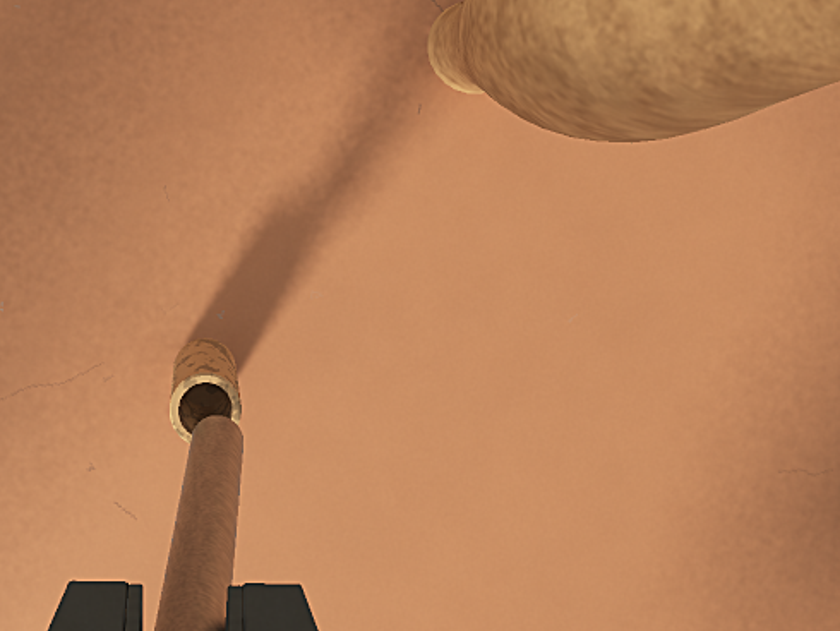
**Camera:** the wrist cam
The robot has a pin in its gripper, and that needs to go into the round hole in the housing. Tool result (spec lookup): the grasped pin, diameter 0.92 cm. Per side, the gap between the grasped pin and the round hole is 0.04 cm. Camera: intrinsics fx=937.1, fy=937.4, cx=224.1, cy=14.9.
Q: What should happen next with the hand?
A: Swing the pin's rear end 5° right and 8° closer to the camera, pivoting on its leading end. Move the pin 1.9 mm left and 3.0 mm closer to the camera. Then slide it straight in.
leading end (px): x=217, y=441
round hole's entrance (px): x=205, y=410
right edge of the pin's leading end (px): x=243, y=440
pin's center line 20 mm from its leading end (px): x=208, y=506
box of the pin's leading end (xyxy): [191, 415, 243, 466]
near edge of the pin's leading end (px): x=216, y=415
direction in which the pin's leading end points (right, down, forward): [0.06, -0.05, 1.00]
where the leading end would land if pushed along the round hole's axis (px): x=216, y=426
